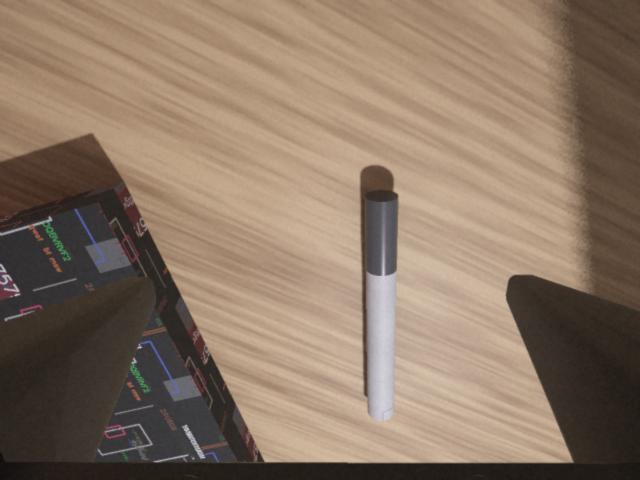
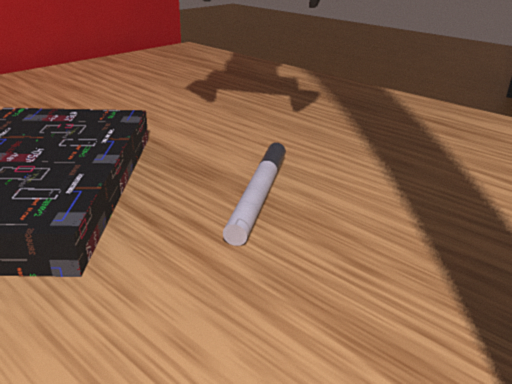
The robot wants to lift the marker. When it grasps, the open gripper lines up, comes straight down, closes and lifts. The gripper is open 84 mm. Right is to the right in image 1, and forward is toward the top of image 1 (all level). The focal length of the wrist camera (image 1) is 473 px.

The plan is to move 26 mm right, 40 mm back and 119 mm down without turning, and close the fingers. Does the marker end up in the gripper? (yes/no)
yes

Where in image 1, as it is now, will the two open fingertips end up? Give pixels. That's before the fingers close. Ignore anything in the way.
(296, 231) and (464, 230)
